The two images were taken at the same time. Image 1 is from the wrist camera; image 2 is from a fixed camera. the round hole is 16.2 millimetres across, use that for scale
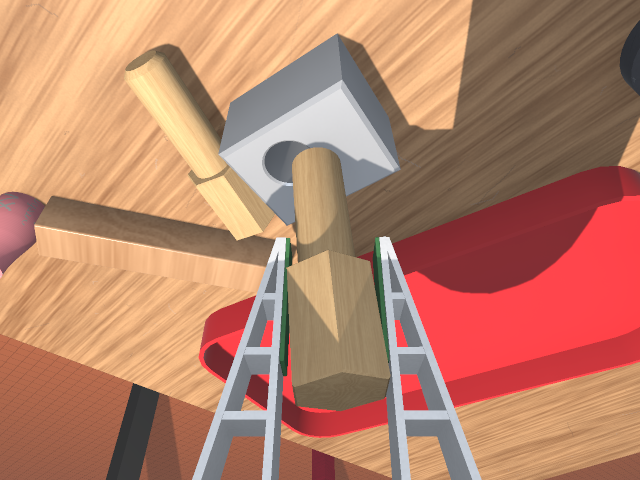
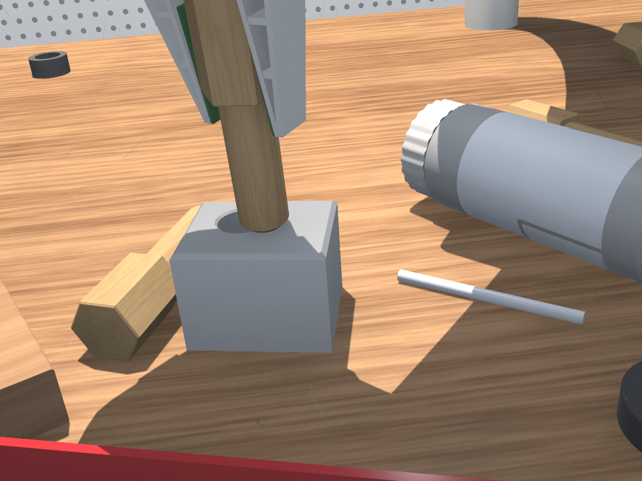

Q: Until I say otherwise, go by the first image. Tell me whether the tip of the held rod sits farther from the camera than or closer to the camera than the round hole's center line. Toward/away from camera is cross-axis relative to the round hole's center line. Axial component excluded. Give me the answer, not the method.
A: Closer

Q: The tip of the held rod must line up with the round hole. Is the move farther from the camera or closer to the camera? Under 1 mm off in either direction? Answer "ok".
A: Farther

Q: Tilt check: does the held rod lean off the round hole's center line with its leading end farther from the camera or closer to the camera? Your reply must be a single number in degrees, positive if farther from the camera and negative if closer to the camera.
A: -6

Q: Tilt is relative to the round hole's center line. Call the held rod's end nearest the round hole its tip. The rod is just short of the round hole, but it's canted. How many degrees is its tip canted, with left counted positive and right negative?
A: +4°

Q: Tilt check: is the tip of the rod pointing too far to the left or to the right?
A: left
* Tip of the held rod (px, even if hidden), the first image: (315, 162)
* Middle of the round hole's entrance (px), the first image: (290, 164)
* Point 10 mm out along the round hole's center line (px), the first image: (289, 183)
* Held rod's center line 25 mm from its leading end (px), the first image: (322, 222)
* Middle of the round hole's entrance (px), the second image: (243, 219)
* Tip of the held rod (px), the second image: (264, 222)
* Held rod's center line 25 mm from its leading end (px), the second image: (253, 150)
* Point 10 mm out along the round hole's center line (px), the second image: (239, 190)
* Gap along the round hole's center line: 0.09 cm
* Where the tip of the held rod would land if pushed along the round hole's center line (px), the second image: (265, 224)
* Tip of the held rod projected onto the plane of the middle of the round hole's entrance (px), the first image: (315, 160)

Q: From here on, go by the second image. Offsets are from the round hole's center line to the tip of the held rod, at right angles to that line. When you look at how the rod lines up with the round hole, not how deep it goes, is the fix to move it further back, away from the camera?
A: Yes

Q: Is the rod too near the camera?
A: Yes
